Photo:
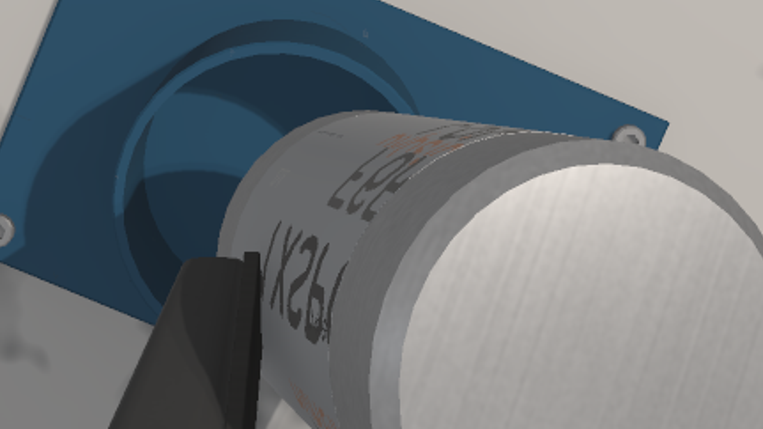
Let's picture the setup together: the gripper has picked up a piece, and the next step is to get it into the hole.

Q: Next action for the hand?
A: Swing the piece's back end 14.2° left and 8.0° down in the image, pivoting on its leading end. Move the piece 12.0 mm left and 2.6 mm up in the image. Then push it straight in.
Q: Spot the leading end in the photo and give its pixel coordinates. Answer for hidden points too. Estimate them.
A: (360, 259)
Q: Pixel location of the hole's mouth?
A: (277, 206)
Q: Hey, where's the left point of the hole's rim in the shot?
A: (123, 206)
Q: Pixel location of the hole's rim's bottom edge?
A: (277, 357)
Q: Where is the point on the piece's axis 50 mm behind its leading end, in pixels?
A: (490, 323)
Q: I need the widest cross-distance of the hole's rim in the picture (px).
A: 308 px
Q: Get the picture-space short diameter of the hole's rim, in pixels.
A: 301 px
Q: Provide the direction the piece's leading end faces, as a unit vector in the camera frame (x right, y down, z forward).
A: [-0.25, 0.07, 0.97]
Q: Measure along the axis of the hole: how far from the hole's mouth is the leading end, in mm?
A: Can't tell exactly when looking along the axis: probably 7 to 31 mm. A look from the side would settle it.
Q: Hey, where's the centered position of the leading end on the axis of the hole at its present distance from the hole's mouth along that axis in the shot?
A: (272, 240)
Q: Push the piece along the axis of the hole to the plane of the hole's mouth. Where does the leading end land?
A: (356, 223)
